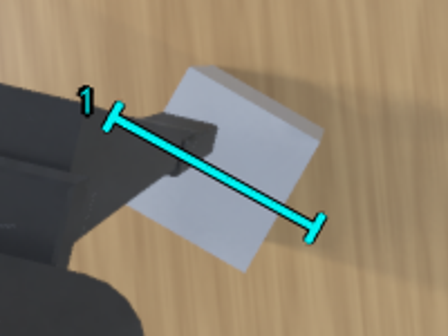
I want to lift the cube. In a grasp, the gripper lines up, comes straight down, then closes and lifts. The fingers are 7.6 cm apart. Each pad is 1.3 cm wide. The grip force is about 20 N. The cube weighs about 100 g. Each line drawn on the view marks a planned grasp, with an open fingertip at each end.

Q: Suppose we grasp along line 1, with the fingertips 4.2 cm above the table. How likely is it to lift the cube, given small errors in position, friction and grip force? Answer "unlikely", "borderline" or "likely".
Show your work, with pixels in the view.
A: Open fingertips: (112, 116) and (315, 228)
Way in: clear.
The fingers overlap it by 0.6 cm from their tips.
Width at the pads: 4.8 cm
Once gripped, the pads press on it head-on.
Weight: about 100 g
Center of mass: (227, 160), 0.2 cm horizontally from the middle of where it's gripped
The pads can hold that.
Answer: likely
